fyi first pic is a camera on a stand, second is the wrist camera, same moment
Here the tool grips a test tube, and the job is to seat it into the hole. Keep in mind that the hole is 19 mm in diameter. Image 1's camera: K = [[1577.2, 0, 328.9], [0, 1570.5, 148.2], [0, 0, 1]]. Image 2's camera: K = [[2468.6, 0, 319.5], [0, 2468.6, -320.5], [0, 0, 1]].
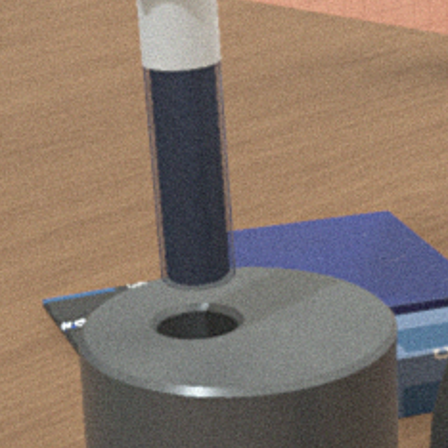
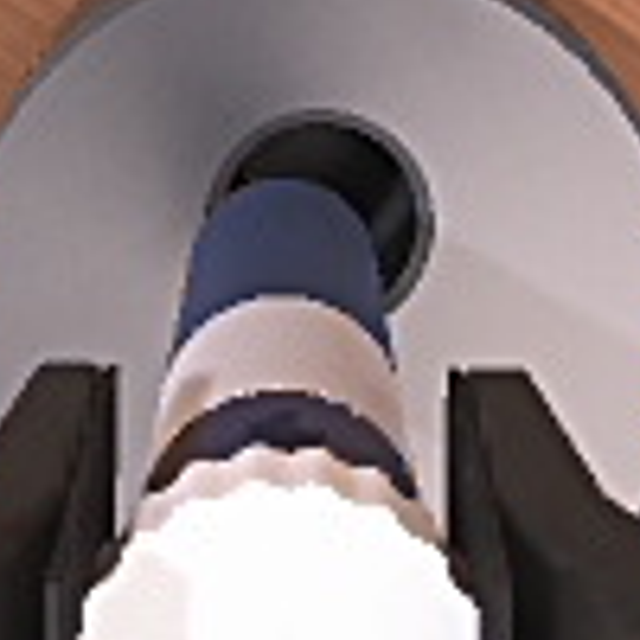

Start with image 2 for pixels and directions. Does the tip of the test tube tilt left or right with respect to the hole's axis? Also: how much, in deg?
0 degrees
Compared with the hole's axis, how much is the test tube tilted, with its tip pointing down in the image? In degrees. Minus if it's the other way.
2
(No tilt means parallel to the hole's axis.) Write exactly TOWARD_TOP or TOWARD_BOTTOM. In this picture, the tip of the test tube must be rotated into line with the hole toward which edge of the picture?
TOWARD_TOP
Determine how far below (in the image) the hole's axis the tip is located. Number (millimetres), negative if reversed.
2
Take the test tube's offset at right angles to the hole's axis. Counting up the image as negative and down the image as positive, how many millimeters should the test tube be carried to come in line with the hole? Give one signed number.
-2 mm
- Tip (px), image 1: (198, 278)
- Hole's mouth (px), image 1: (197, 320)
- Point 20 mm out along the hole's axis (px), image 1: (193, 240)
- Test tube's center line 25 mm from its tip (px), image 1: (190, 174)
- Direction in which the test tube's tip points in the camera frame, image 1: [0.05, 0.96, 0.28]
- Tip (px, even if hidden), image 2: (282, 270)
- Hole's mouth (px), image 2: (319, 223)
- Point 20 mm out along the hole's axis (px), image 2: (322, 274)
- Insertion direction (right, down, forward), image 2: [-0.01, 0.00, 1.00]
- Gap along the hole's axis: 12 mm
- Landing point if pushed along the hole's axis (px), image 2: (283, 240)
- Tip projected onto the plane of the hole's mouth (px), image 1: (200, 326)
